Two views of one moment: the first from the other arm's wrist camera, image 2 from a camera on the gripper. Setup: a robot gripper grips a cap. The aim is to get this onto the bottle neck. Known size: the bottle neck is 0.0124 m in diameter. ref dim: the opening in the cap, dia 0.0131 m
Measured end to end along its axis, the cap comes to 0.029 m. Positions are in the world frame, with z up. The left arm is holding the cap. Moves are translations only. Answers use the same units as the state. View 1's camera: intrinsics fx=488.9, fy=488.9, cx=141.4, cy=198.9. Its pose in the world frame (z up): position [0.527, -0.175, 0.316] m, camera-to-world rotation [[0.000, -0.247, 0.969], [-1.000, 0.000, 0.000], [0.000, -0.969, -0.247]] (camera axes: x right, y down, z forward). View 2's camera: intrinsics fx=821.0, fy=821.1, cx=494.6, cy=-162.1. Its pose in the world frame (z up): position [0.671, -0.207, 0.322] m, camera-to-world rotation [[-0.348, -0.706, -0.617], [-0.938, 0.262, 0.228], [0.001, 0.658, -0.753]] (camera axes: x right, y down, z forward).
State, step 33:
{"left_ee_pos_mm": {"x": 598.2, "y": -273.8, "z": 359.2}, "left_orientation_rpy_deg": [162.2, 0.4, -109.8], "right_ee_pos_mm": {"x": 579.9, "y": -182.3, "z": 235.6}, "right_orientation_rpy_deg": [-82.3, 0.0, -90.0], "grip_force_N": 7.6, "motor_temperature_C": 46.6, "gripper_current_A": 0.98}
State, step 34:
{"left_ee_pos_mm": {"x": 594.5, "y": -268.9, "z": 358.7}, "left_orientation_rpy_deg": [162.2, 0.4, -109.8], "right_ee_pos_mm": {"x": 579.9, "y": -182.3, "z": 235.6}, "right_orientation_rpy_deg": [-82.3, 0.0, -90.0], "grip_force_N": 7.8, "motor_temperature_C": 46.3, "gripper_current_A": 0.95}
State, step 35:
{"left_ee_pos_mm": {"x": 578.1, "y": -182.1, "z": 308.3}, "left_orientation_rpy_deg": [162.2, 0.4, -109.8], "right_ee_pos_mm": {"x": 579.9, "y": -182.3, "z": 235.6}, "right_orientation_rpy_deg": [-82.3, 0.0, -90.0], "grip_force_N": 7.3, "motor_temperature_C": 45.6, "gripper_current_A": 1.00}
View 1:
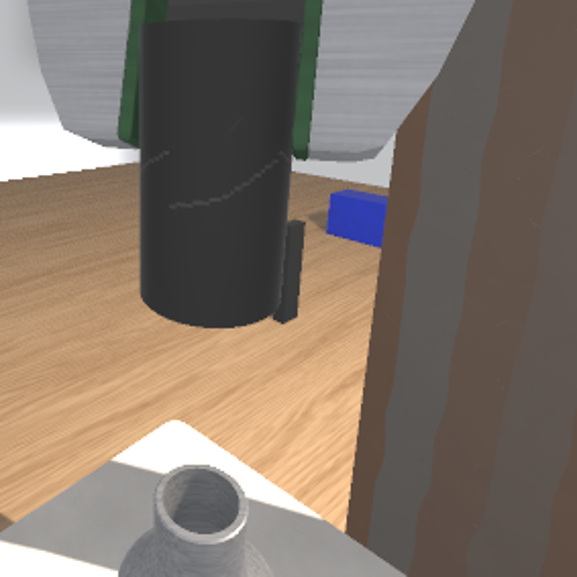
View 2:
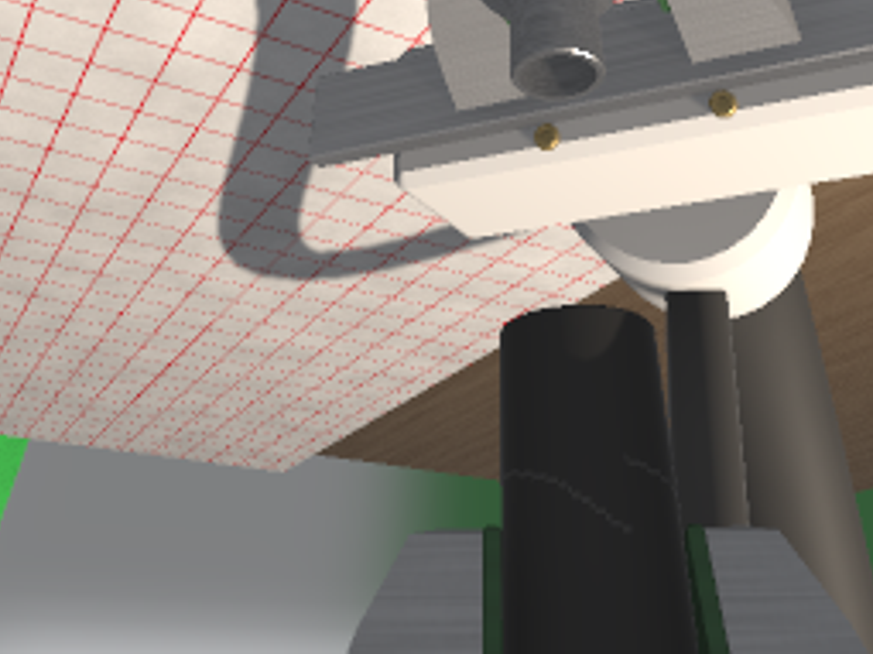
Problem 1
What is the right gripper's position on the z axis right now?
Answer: 235.6 mm
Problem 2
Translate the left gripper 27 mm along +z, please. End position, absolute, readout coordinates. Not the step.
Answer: {"x": 578.1, "y": -182.1, "z": 335.3}
